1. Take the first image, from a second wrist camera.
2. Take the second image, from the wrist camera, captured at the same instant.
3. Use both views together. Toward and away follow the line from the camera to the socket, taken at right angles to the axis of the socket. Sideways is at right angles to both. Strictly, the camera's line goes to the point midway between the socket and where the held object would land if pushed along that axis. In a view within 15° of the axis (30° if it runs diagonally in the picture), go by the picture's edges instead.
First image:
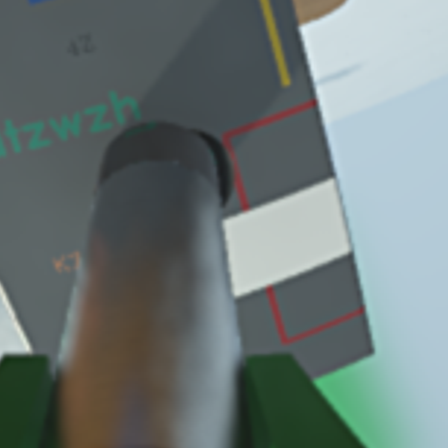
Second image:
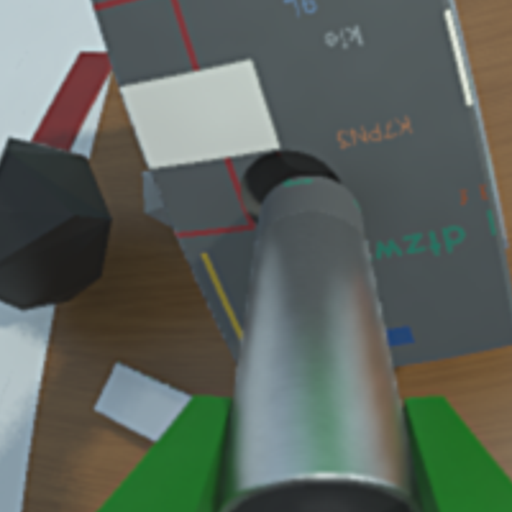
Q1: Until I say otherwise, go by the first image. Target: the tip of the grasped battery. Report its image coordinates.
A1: (157, 171)
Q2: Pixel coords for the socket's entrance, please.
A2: (178, 181)
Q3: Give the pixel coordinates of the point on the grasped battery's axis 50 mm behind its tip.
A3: (149, 397)
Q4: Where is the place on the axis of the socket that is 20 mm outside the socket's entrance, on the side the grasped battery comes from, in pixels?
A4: (204, 237)
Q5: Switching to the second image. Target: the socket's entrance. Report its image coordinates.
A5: (291, 196)
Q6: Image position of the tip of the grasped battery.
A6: (310, 220)
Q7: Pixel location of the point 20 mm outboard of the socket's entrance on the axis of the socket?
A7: (268, 259)
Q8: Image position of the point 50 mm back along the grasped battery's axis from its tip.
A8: (316, 423)
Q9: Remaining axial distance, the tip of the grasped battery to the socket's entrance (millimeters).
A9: 2.6 mm
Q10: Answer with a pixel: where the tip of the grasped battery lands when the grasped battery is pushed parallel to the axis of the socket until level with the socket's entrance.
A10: (312, 212)
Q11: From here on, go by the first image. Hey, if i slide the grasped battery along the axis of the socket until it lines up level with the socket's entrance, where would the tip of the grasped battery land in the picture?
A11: (155, 165)
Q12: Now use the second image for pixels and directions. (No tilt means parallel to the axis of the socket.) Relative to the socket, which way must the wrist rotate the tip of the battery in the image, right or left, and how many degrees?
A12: Right, 8 degrees
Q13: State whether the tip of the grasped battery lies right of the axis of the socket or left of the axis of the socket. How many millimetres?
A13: Right, 4.5 mm
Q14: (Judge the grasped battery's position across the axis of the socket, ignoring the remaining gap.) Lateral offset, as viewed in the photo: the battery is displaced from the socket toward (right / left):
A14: Right
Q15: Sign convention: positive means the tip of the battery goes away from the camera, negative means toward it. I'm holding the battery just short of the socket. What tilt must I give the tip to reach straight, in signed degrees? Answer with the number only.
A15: -7
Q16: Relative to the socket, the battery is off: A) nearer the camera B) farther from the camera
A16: B
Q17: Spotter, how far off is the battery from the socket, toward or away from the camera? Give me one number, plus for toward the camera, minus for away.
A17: -2.1 mm
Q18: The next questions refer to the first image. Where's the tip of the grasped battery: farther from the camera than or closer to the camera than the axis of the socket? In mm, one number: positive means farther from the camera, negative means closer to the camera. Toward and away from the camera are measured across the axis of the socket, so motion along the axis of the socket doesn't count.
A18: -4.3
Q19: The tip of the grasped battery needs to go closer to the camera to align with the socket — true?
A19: No
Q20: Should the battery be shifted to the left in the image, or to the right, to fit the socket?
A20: It should be shifted to the right.
